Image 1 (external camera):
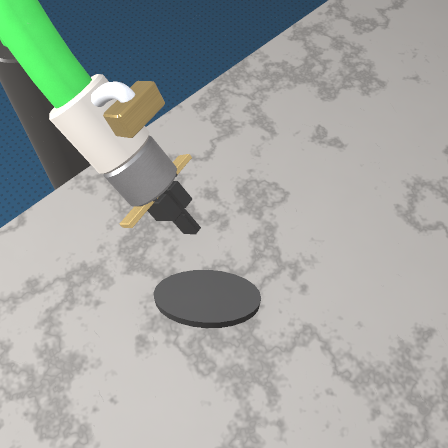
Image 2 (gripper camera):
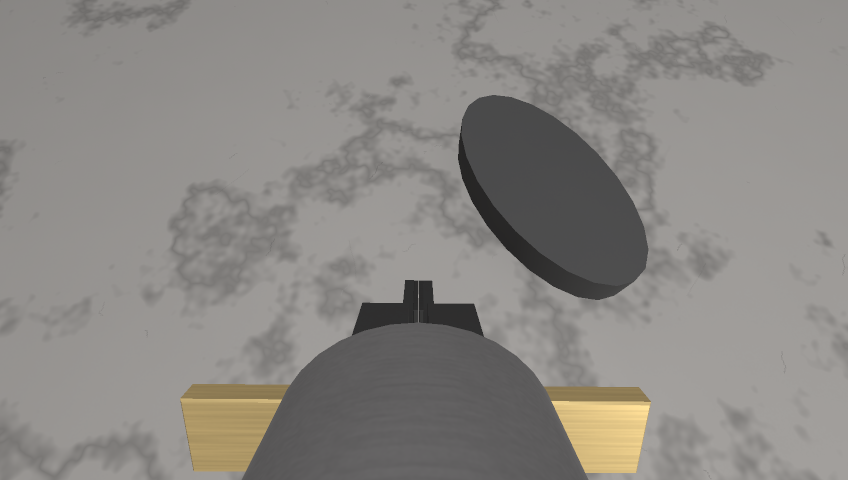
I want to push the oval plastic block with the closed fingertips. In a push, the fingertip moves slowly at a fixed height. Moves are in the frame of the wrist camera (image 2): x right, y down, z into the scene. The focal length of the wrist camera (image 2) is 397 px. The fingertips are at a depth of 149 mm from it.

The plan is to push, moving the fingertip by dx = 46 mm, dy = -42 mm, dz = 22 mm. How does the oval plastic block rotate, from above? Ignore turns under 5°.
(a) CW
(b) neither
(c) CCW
b

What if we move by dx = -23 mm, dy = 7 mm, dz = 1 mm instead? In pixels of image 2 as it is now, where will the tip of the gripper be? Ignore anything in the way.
(357, 325)
